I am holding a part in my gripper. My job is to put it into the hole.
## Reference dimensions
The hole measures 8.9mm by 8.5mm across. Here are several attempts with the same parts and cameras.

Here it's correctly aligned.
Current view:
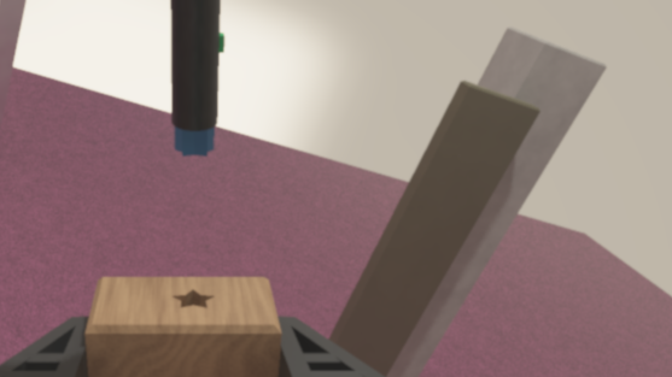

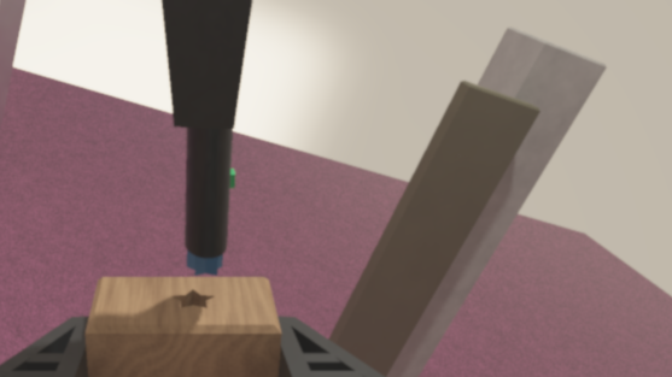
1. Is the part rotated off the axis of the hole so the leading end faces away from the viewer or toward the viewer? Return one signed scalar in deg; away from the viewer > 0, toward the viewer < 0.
0
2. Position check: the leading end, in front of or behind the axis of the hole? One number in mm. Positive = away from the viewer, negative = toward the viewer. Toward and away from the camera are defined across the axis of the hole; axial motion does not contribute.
0.8
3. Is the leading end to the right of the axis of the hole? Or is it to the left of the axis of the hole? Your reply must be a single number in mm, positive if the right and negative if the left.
2.2

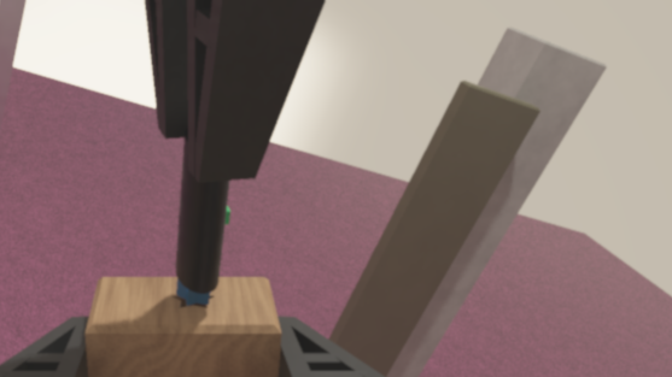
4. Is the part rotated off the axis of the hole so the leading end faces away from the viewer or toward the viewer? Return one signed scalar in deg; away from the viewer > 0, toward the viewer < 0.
7
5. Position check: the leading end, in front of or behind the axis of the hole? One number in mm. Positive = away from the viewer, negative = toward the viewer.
-0.3
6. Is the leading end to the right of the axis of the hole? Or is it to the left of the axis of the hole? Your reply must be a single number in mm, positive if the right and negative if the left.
0.3

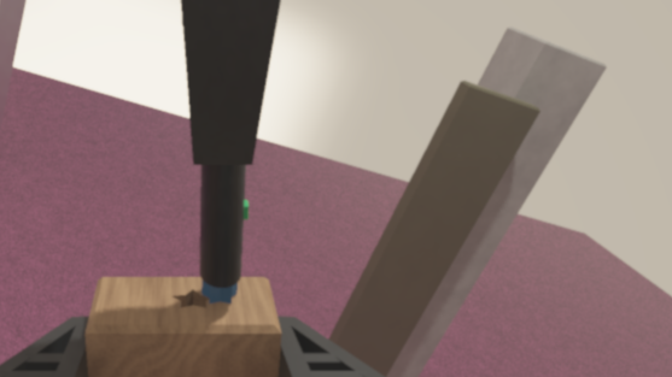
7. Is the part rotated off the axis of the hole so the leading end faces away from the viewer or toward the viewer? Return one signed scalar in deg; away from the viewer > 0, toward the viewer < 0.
0
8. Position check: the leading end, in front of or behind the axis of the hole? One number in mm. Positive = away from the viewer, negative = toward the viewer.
0.8
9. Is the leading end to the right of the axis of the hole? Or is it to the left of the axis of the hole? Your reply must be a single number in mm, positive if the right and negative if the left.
5.2

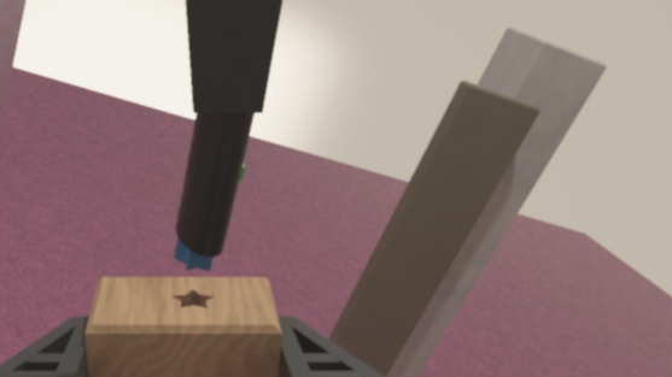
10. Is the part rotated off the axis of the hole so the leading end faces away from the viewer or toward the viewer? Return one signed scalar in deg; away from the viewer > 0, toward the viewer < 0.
7
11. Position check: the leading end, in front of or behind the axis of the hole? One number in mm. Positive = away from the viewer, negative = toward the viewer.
-9.6
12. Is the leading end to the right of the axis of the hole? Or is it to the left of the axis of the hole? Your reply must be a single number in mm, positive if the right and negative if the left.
0.1

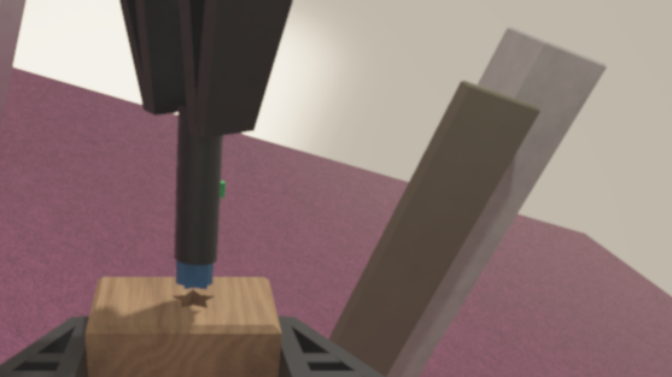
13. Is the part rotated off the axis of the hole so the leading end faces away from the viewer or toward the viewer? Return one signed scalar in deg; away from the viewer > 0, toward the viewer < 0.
-12
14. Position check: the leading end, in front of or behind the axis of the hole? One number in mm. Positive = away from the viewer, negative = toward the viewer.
-3.8
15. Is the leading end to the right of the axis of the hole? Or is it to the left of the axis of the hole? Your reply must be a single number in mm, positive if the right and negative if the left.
0.2

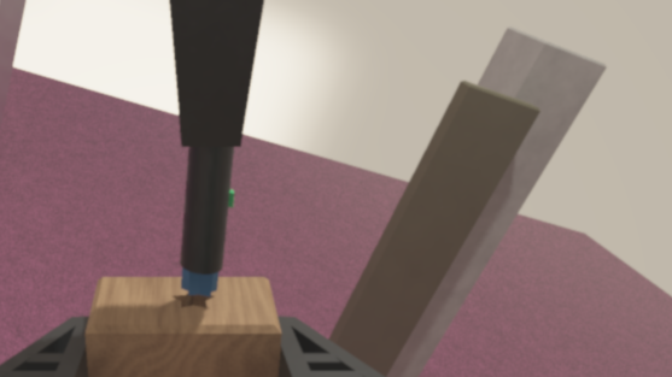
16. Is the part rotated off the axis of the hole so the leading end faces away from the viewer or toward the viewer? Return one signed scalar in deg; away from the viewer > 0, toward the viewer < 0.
-9
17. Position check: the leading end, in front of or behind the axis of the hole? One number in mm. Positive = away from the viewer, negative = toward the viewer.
-3.1
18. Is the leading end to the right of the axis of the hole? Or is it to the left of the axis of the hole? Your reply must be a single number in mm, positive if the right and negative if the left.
1.1

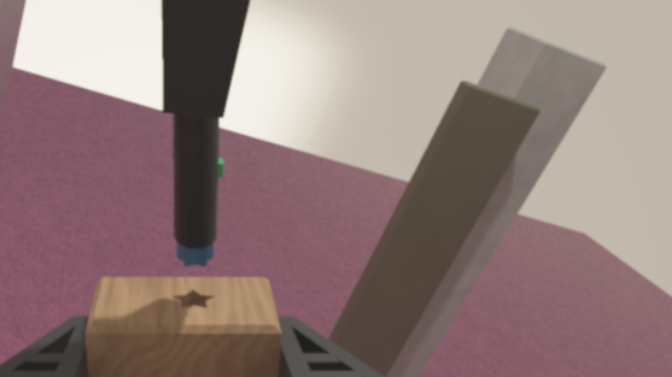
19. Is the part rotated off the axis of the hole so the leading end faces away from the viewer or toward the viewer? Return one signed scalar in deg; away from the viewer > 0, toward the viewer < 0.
0
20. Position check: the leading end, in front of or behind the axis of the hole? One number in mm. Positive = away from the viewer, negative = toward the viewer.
0.4
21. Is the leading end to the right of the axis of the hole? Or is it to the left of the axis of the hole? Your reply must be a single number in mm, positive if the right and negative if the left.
0.3
